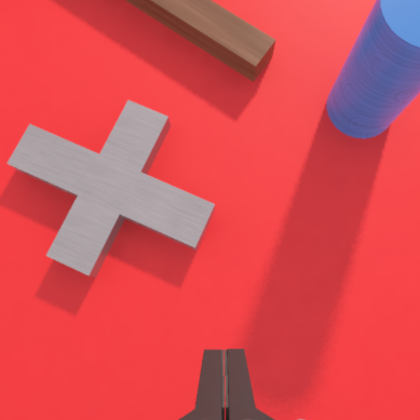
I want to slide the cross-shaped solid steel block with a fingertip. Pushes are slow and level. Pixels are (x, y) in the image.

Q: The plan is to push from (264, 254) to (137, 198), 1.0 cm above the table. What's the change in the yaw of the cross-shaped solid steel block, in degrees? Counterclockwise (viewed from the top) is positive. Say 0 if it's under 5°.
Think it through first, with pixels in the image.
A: In the image, it goes mostly left.
The center of mass is at (112, 186).
The push's line passes through the center of mass.
Pushing left, through the center of mass, slides it with almost no turn.
Answer: 0
